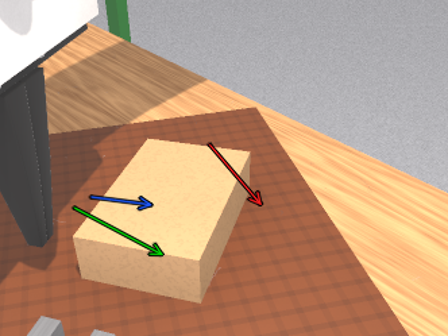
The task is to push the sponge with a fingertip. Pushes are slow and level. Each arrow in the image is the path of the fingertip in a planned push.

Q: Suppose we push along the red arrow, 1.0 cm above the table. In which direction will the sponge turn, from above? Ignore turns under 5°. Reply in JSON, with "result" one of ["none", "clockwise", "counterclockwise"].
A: {"result": "clockwise"}
